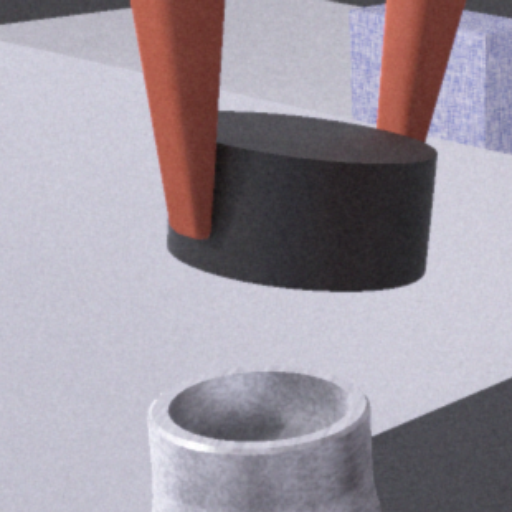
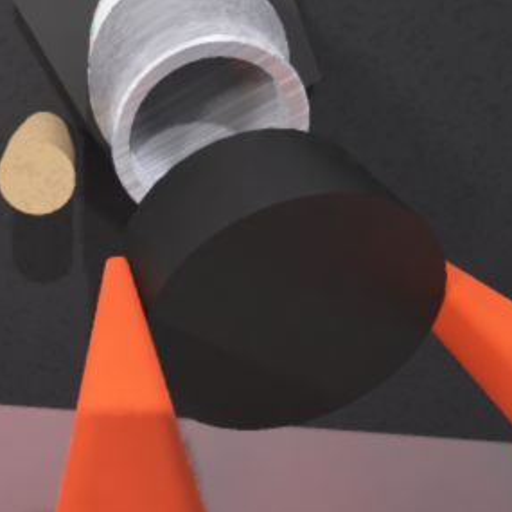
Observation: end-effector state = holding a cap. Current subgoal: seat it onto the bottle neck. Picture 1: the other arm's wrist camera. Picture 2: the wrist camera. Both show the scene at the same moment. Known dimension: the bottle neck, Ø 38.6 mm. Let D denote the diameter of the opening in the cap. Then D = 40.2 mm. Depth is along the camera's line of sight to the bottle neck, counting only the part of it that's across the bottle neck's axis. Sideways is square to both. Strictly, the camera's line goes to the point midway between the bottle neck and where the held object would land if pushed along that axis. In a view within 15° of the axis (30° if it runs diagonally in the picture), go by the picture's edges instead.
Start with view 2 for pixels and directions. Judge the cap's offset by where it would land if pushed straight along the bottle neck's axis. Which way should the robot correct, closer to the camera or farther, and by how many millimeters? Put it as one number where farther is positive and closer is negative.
-8.7 mm

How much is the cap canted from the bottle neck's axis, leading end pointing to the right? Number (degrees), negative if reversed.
-6.5

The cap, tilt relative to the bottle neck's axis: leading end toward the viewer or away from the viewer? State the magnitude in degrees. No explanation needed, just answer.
Toward, 4.8°

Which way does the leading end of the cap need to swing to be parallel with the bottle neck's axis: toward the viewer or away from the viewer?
Away
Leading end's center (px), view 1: (299, 258)
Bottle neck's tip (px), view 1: (260, 404)
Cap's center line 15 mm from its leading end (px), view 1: (305, 171)
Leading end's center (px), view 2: (243, 250)
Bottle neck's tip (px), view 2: (208, 140)
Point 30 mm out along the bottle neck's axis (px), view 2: (235, 210)
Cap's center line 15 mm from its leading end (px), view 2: (275, 304)
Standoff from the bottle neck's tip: 28.6 mm
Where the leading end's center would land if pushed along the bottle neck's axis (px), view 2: (217, 179)
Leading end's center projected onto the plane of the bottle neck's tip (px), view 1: (306, 411)

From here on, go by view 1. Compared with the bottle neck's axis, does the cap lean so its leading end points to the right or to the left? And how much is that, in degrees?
Left, 6.7°
